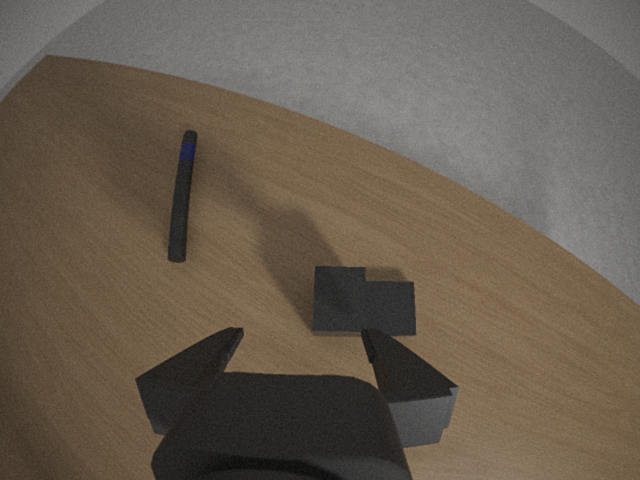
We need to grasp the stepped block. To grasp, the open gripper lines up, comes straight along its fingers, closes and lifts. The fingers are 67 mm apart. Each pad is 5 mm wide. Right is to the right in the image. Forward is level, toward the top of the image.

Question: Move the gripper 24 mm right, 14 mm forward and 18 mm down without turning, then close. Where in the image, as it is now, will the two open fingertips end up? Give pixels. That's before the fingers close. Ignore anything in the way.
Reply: (289, 313) and (393, 312)

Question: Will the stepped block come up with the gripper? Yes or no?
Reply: Yes

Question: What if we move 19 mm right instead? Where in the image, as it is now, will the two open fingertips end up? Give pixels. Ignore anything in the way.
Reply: (276, 332) and (393, 331)

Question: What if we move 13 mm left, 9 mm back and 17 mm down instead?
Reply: (230, 347) and (337, 350)

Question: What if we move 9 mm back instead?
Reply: (243, 347) and (361, 348)

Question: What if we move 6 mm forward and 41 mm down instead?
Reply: (258, 328) and (353, 328)

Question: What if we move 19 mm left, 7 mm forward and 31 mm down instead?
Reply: (229, 323) and (326, 326)

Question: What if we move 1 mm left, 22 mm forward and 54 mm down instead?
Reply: (261, 310) and (349, 310)

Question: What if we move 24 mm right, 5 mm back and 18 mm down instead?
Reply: (287, 343) and (394, 341)

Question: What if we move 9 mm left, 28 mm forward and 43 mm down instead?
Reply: (249, 299) and (339, 299)
